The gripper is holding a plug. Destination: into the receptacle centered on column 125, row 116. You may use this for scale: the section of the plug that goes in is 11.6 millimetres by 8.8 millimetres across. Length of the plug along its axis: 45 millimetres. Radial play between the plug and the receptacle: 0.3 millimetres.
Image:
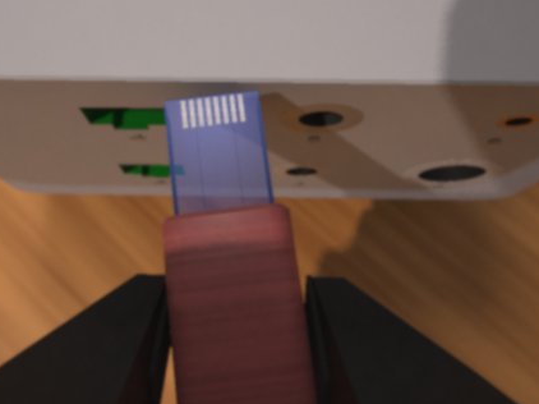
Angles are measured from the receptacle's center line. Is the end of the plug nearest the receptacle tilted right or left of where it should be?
left

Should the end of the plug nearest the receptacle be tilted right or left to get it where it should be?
right

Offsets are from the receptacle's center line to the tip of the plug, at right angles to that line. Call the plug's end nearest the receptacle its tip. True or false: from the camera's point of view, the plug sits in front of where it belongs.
True

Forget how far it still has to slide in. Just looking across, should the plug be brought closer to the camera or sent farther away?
farther away

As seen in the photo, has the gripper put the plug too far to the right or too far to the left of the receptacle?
It has put it too far to the right.
